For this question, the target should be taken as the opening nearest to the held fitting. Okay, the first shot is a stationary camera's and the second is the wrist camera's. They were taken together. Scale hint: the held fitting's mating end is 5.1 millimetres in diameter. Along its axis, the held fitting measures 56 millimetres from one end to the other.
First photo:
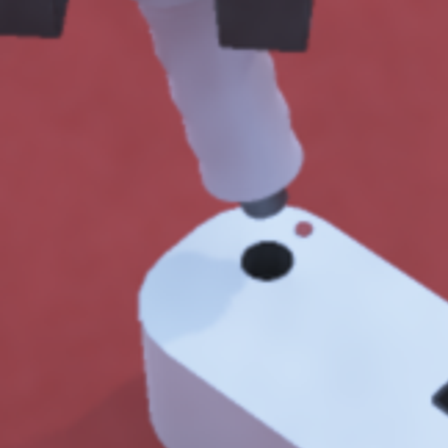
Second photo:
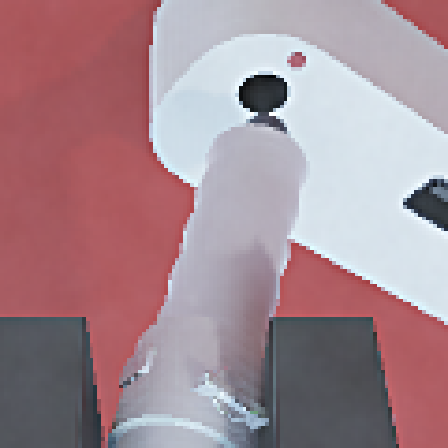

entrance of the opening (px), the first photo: (267, 260)
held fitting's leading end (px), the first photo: (265, 203)
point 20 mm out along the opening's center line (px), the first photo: (260, 130)
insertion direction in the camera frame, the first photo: [0.01, 0.67, 0.75]
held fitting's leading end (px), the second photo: (266, 132)
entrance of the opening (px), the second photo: (263, 93)
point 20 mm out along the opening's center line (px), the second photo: (271, 226)
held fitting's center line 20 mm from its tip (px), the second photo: (230, 264)
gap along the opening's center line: 8 mm
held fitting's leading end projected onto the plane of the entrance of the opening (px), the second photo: (263, 84)
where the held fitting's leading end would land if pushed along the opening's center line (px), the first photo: (268, 251)

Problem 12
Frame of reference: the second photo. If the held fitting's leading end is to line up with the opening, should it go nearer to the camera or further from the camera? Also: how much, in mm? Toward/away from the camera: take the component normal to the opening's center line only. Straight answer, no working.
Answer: further, 1 mm

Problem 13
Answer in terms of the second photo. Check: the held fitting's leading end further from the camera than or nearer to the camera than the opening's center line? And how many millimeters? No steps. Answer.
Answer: nearer, 1 mm

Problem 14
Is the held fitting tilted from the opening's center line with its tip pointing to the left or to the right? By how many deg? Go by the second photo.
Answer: right, 12 degrees

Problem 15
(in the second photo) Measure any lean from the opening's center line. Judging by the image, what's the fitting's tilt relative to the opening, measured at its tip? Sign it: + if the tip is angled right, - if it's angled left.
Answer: 12°

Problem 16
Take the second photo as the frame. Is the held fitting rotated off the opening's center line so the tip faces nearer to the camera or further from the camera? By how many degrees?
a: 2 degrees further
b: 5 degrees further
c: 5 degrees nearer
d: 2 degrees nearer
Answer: b
